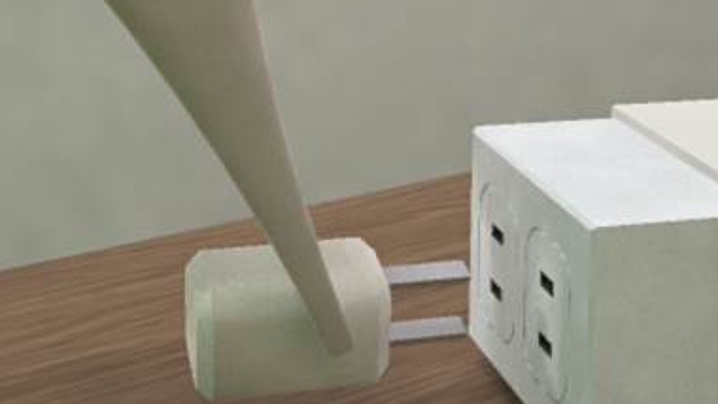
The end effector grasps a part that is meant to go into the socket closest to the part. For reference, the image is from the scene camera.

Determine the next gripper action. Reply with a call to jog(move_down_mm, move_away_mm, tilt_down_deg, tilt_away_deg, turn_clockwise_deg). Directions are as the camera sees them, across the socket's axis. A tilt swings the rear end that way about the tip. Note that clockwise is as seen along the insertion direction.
jog(4.4, -1.1, 0, -2, -11)
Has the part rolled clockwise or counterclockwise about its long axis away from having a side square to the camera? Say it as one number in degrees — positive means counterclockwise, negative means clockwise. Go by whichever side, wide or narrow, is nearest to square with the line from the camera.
-32
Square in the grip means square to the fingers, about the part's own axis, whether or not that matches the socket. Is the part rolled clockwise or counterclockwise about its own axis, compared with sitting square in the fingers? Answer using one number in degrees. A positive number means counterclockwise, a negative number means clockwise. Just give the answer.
-11
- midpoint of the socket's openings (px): (546, 314)
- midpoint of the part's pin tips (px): (465, 299)
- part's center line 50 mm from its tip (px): (207, 325)
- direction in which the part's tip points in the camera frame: [0.95, -0.05, 0.30]
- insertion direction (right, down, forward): [0.95, -0.04, 0.32]
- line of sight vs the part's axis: 75°
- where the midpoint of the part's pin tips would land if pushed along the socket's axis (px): (542, 292)
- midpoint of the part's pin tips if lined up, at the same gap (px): (469, 322)
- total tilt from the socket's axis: 2°
